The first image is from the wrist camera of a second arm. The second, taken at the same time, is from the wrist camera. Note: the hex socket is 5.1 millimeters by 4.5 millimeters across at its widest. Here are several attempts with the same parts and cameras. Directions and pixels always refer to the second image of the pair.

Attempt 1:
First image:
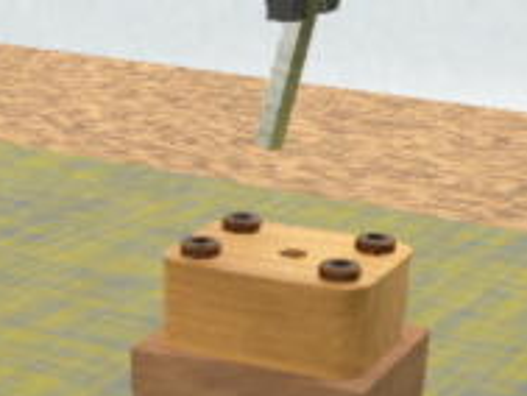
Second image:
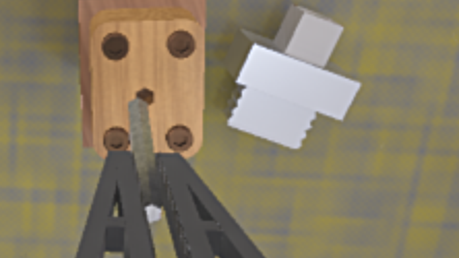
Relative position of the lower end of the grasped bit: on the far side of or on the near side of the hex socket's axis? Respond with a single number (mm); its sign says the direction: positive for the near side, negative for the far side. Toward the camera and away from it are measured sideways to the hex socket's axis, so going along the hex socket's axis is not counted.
4.5
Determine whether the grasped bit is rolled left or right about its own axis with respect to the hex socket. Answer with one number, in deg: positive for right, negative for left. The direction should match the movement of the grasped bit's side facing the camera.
4
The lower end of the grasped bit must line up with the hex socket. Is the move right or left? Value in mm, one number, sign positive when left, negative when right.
-2.2
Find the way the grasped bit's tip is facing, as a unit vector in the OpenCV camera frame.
[0.02, -0.54, 0.84]
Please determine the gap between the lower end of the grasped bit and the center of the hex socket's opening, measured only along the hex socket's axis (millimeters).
16.2 mm

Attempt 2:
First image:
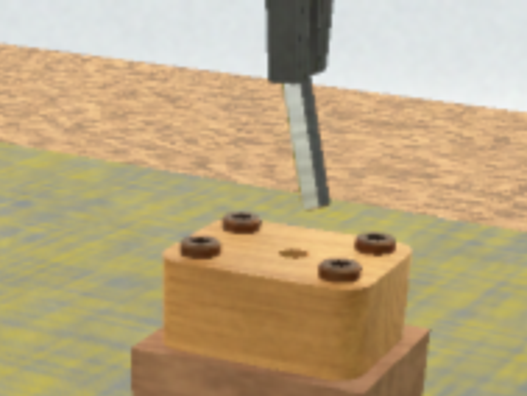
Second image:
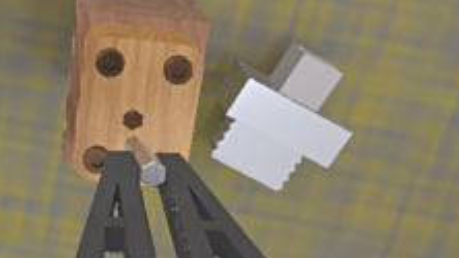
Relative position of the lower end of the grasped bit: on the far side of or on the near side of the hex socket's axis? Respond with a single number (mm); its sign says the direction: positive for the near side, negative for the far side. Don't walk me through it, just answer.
-3.1
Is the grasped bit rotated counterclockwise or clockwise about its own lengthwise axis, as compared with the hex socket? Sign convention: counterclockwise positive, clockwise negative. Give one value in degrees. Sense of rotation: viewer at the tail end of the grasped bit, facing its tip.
4
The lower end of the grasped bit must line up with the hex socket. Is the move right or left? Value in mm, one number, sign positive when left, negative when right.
-0.7
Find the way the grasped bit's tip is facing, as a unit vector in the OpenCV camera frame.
[0.01, -0.07, 1.00]
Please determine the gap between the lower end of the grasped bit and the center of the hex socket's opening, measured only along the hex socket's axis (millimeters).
7.4 mm

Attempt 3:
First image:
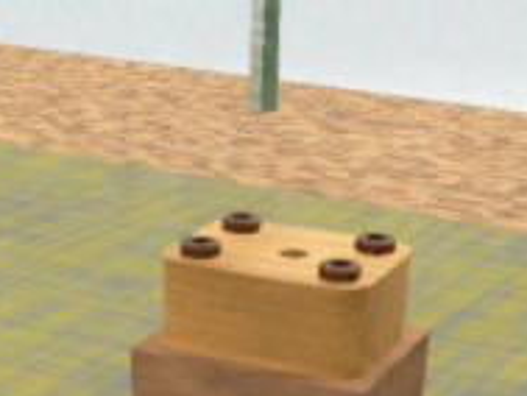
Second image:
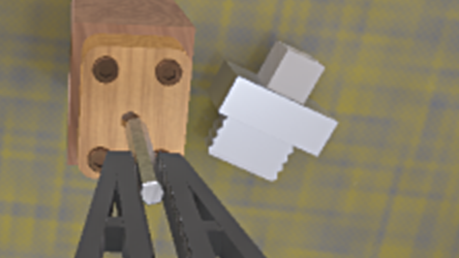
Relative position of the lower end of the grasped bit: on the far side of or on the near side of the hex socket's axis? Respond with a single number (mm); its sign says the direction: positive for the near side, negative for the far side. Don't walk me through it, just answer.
5.8
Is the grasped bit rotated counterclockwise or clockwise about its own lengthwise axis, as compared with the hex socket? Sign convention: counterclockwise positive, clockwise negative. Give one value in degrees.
-15
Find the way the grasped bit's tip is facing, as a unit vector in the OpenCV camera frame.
[0.02, -0.29, 0.96]
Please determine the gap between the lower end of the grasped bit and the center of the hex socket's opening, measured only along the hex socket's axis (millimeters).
20.4 mm
